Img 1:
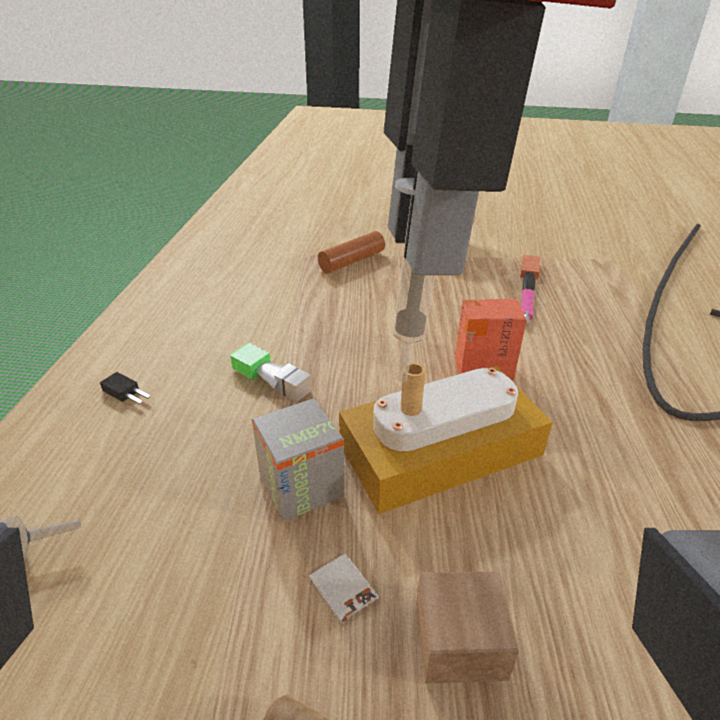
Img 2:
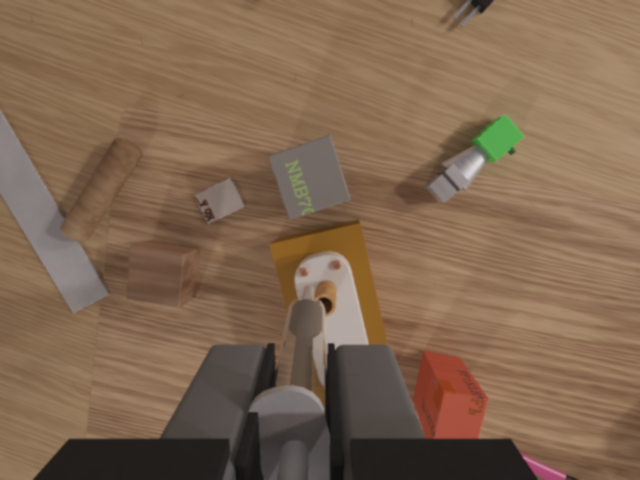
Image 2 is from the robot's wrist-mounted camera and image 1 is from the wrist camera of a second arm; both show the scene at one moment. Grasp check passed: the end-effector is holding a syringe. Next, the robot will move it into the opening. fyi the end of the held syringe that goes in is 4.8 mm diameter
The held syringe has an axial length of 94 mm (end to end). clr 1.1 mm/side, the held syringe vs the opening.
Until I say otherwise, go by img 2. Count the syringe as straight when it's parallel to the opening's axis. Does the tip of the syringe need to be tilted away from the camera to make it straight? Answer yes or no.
yes

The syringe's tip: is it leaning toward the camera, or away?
toward

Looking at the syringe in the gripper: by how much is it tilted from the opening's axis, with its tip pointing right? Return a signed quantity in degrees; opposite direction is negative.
-4.8

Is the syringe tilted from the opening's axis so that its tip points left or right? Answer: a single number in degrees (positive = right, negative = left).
-4.8

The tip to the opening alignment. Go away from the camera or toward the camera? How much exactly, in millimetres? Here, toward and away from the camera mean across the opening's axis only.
5.0 mm away

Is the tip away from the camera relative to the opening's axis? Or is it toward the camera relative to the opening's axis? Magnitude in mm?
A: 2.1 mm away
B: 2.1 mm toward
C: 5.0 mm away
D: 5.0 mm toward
D

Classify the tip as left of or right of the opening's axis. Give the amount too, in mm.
7.3 mm left

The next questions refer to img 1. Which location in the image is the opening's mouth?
(414, 369)

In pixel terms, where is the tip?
(402, 379)

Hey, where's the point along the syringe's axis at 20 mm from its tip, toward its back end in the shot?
(408, 336)

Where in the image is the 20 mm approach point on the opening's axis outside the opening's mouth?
(417, 329)

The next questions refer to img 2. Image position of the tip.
(308, 289)

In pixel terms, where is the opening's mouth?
(323, 305)

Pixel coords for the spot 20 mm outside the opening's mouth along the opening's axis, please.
(320, 324)

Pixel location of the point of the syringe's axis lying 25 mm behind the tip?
(306, 317)

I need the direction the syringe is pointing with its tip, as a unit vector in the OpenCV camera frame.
[0.00, -0.23, 0.97]

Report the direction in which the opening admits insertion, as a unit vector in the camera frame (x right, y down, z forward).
[0.06, -0.14, 0.99]

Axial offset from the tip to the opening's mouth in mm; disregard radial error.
0.4 mm

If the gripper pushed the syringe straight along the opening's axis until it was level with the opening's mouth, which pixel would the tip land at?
(308, 289)

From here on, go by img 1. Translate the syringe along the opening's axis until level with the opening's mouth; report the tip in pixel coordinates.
(401, 380)

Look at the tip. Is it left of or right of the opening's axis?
Left

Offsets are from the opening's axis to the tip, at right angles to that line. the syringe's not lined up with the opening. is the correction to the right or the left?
to the right

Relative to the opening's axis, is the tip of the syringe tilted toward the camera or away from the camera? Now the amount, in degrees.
5.1° toward

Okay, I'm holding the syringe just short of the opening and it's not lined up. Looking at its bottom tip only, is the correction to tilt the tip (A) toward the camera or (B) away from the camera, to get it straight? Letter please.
B
